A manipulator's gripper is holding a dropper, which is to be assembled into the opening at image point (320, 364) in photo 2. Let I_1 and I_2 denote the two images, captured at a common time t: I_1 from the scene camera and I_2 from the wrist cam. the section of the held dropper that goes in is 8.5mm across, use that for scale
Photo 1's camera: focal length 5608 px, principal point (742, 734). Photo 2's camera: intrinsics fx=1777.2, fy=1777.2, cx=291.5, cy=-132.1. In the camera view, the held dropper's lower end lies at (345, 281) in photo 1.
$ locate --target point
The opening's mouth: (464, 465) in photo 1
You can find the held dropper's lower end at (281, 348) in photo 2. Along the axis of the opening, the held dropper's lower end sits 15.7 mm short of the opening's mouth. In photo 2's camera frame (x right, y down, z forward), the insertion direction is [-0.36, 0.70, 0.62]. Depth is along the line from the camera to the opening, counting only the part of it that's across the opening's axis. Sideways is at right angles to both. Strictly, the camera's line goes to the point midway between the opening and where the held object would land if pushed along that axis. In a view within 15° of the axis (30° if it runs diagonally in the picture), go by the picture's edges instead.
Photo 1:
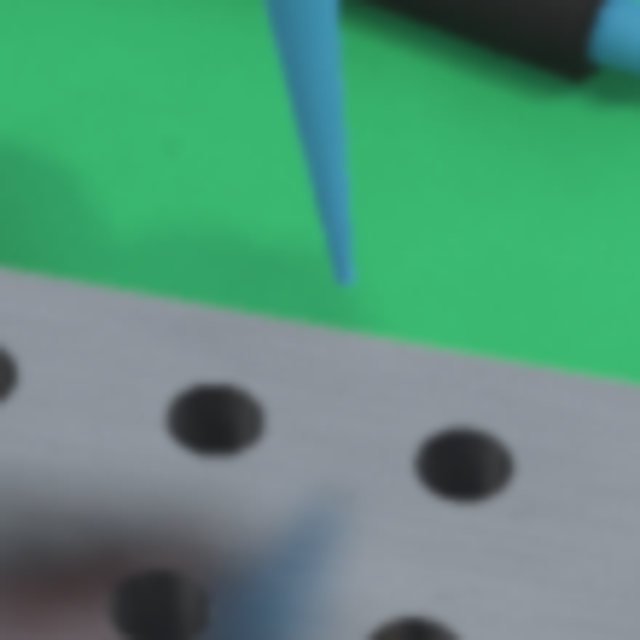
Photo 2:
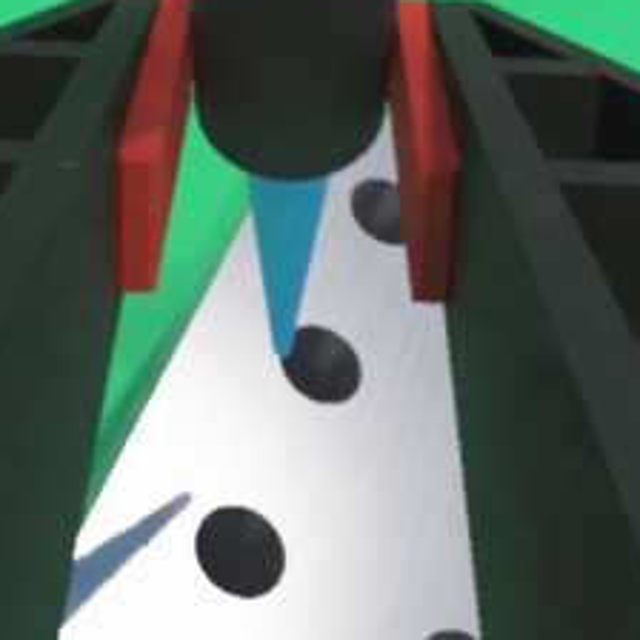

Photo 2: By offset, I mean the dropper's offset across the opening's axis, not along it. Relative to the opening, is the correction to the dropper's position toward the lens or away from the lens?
Away from the lens

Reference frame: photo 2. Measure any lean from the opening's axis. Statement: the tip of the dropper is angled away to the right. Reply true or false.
true

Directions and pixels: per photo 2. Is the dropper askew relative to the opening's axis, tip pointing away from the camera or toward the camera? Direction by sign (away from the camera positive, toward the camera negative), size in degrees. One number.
16

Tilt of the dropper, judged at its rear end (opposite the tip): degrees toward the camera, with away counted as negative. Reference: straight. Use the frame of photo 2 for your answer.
16°
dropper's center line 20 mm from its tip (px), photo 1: (314, 89)
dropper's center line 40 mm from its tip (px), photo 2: (290, 111)
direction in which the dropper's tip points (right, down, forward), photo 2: [-0.02, 0.66, 0.75]
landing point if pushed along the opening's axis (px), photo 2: (225, 432)
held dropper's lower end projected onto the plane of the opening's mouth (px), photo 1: (338, 393)

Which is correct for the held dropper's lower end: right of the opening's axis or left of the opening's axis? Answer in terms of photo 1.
left
